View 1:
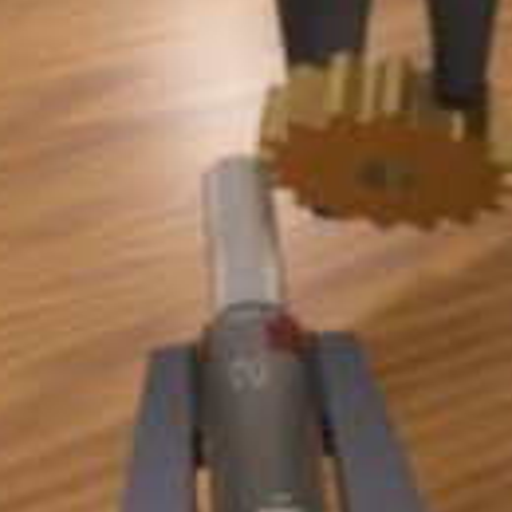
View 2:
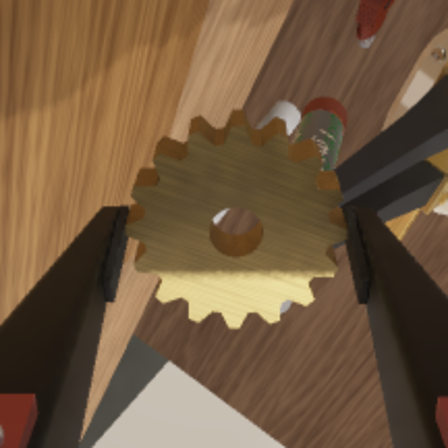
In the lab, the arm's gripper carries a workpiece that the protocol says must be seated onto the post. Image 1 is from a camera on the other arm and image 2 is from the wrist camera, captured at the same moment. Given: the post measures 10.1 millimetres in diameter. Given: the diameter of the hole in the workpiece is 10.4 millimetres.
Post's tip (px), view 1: (235, 168)
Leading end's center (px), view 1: (385, 177)
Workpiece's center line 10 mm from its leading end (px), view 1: (391, 122)
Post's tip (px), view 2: (268, 301)
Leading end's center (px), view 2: (236, 211)
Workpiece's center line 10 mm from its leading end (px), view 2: (236, 232)
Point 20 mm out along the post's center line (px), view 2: (249, 362)
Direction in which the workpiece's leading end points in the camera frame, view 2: [0.02, -0.42, 0.91]
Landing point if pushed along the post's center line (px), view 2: (242, 195)
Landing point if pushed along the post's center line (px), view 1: (392, 209)
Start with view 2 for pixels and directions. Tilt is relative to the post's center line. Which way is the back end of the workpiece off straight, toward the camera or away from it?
Toward the camera, by 13°.
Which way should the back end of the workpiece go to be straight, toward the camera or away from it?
Away from the camera, by 13°.
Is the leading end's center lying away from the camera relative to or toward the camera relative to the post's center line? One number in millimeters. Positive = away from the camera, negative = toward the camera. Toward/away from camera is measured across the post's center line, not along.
-25.2
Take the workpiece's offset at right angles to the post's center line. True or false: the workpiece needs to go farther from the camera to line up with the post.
True
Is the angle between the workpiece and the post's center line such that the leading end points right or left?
Left
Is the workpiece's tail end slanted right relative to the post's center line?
Yes
